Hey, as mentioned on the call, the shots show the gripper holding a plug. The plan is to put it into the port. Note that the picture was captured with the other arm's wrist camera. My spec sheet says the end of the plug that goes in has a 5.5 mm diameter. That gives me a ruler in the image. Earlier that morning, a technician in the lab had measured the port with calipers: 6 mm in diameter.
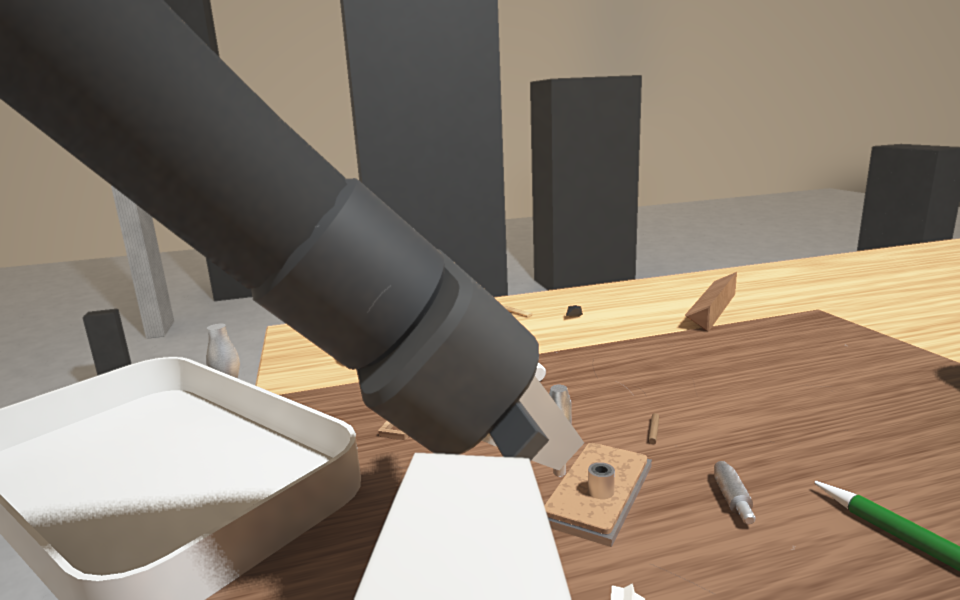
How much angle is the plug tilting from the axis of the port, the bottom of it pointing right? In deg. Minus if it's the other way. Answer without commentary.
-0.2
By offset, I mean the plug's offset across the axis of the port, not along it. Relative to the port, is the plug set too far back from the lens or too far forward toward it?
Too far forward toward the lens, 21.9 mm.
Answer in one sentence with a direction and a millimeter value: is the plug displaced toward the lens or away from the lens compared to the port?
It is displaced 21.9 mm toward the lens.
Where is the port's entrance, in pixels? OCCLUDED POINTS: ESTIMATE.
[601, 469]
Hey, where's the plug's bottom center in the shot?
[559, 474]
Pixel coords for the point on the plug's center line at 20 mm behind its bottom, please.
[559, 434]
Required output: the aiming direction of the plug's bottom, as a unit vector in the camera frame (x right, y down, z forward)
[0.05, 0.95, 0.32]
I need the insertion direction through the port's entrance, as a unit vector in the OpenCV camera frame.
[0.05, 0.95, 0.31]
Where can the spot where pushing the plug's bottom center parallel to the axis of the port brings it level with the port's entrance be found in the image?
[559, 495]
